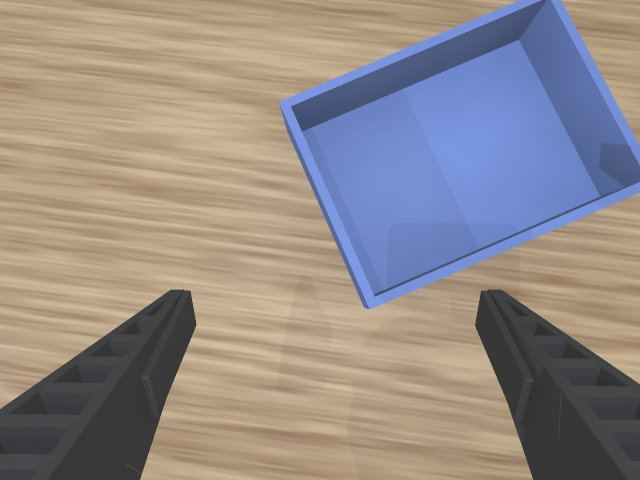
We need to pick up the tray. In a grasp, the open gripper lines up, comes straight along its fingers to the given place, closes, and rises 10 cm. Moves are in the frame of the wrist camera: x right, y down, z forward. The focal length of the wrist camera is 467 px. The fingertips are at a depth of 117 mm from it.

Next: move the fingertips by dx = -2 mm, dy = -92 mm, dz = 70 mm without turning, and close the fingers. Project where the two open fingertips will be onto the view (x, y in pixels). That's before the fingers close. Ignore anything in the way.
(235, 53) and (412, 50)

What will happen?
The fingers miss it, and close on air.

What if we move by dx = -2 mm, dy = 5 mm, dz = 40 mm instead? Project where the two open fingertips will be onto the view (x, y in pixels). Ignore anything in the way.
(220, 304) and (432, 305)

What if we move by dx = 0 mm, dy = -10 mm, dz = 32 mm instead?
(221, 261) and (443, 260)

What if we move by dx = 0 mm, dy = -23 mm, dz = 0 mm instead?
(194, 218) and (477, 216)

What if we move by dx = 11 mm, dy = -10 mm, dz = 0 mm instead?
(238, 266) and (522, 266)
